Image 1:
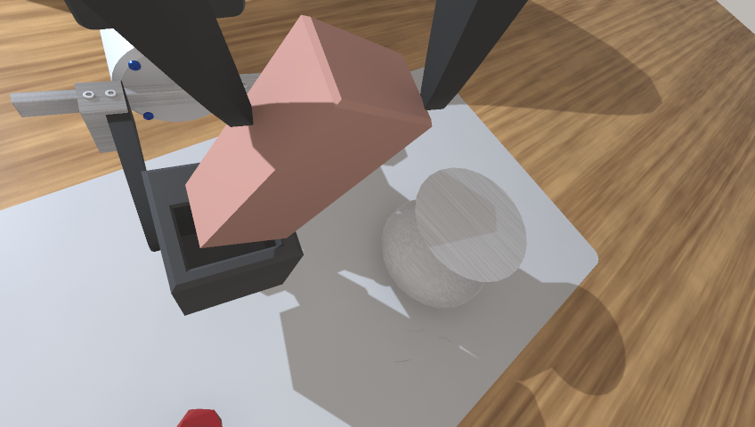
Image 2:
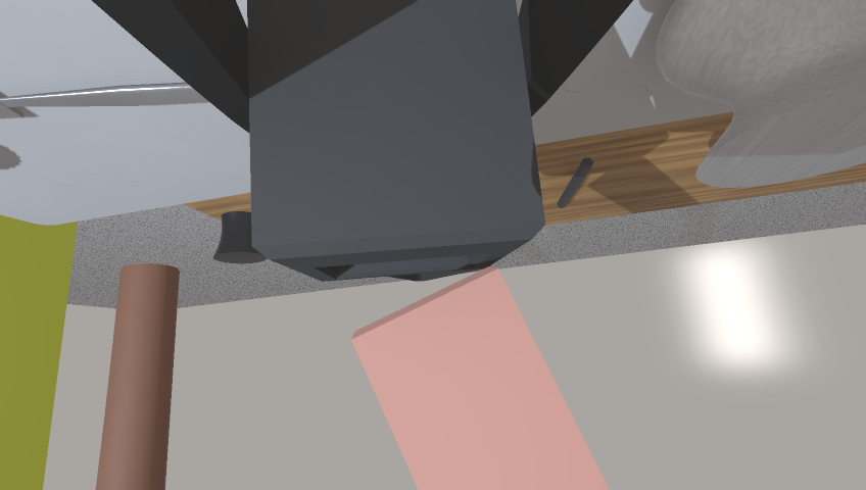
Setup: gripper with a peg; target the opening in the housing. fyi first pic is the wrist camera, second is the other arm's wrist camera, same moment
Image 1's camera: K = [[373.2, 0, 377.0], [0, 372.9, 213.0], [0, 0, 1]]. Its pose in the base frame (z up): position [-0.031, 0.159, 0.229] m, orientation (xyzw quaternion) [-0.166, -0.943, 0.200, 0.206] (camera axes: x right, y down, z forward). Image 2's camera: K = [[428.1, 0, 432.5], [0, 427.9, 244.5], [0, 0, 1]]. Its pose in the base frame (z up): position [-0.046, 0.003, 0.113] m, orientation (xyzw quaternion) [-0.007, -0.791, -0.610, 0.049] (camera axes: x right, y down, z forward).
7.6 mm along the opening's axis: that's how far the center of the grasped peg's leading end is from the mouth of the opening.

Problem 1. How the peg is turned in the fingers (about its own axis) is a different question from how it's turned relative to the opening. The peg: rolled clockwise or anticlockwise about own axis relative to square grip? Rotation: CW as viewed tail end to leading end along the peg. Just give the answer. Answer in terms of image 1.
anticlockwise
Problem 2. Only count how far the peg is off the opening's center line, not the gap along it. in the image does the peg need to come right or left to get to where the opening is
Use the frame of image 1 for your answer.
left
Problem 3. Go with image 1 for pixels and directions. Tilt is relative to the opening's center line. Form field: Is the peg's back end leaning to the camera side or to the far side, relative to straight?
The back end leans 7° to the far side.
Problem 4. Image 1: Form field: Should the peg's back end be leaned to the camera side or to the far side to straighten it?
The back end should be leaned 7° to the camera side.
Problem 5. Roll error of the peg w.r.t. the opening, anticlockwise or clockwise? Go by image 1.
clockwise
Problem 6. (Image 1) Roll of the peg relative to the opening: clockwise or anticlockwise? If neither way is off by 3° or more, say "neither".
neither
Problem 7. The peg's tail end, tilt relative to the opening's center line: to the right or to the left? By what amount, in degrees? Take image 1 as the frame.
20° right
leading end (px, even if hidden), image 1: (237, 214)
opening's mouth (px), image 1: (229, 226)
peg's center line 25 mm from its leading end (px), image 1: (270, 181)
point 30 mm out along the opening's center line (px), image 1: (231, 192)
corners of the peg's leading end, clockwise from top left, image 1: (188, 189), (267, 189), (281, 236), (201, 245)
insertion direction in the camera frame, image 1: [-0.36, 0.37, 0.86]
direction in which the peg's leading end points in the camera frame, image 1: [-0.65, 0.42, 0.64]
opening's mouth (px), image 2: (404, 267)
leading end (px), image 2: (420, 300)
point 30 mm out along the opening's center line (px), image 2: (414, 406)
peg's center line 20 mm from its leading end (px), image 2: (460, 384)
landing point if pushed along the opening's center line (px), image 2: (417, 266)
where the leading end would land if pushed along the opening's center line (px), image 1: (237, 221)
